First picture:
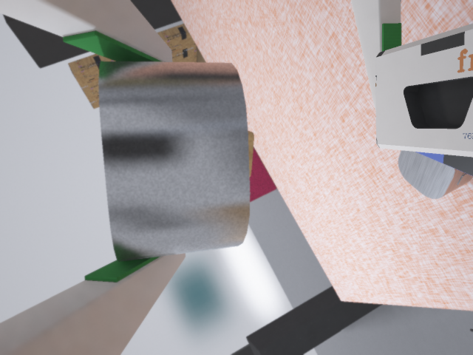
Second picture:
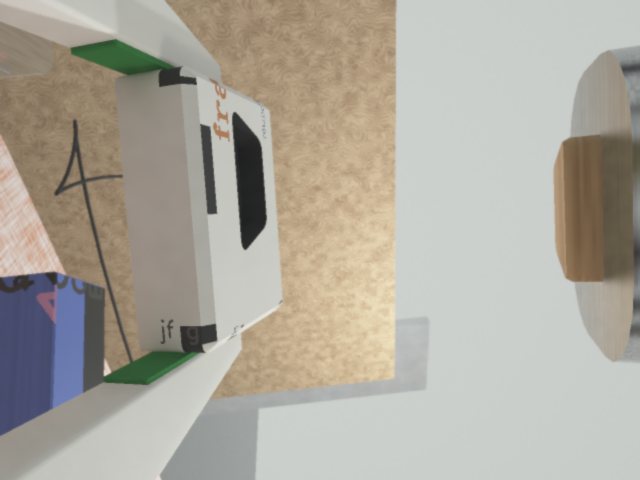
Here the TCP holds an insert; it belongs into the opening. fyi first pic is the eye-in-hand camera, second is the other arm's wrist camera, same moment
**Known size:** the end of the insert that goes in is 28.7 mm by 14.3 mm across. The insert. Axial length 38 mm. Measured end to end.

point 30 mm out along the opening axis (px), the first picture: (356, 112)
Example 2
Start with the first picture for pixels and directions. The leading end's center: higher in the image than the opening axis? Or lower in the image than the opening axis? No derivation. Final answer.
lower
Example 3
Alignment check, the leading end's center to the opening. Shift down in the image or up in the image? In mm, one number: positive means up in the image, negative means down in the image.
9.2
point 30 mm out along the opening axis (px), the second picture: (383, 172)
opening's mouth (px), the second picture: (251, 182)
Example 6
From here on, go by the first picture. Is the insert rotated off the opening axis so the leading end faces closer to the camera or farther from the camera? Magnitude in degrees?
0 deg
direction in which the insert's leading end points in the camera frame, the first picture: [0.96, -0.07, 0.25]
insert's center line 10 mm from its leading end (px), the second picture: (614, 206)
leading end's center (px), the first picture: (241, 153)
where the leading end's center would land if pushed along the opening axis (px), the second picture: (270, 224)
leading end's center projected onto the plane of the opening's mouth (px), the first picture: (412, 134)
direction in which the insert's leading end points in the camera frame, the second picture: [-0.94, 0.04, 0.33]
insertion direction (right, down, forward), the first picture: [0.96, -0.12, 0.24]
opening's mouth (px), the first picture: (435, 105)
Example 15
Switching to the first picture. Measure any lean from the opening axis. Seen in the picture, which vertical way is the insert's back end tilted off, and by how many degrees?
Up, 3°
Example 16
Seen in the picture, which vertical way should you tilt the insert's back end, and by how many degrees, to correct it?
Down, 3°
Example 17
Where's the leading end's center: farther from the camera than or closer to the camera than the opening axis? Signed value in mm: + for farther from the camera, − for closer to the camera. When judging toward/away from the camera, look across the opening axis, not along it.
10.8
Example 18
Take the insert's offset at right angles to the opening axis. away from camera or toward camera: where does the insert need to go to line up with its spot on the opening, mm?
toward camera, 10.8 mm
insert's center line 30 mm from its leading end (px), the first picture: (144, 158)
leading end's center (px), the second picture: (559, 209)
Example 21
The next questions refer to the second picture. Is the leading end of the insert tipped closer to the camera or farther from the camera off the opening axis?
farther
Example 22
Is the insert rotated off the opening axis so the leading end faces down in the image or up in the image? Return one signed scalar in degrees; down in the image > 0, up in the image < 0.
0
